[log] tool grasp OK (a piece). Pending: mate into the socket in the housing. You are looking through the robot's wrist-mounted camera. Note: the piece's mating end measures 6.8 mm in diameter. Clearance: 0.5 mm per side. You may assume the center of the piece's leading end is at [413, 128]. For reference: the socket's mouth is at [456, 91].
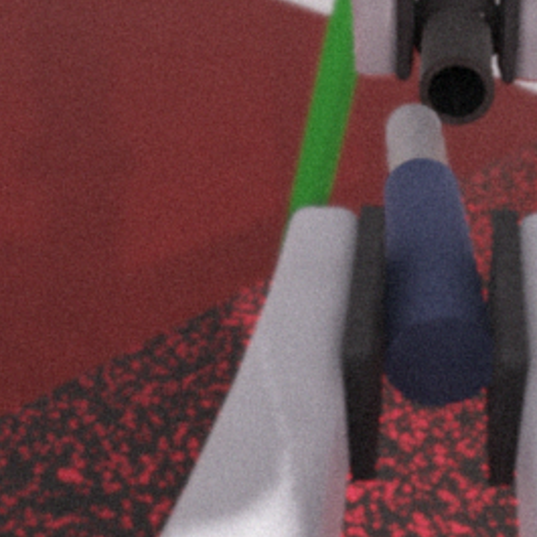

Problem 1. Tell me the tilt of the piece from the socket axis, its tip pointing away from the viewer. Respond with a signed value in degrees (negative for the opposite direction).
4.6
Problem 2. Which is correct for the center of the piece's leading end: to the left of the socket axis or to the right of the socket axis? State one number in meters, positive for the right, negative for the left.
-0.0054
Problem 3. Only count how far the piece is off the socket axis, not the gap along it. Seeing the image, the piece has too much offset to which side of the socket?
The left
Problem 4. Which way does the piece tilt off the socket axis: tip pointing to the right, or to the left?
Left
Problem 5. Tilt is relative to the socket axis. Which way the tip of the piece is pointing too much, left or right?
It points too much to the left.
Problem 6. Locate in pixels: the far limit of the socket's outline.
[455, 117]
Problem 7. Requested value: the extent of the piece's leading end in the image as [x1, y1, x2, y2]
[386, 103, 440, 152]
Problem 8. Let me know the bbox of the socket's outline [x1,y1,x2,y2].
[428, 65, 485, 117]
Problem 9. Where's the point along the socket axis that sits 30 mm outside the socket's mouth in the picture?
[457, 221]
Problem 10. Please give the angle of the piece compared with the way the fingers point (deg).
11.3 deg
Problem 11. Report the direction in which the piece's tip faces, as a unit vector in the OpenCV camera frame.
[-0.06, -0.51, 0.86]
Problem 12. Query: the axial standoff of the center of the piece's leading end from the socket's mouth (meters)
0.0093 m
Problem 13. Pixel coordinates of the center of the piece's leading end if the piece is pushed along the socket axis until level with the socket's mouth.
[416, 94]
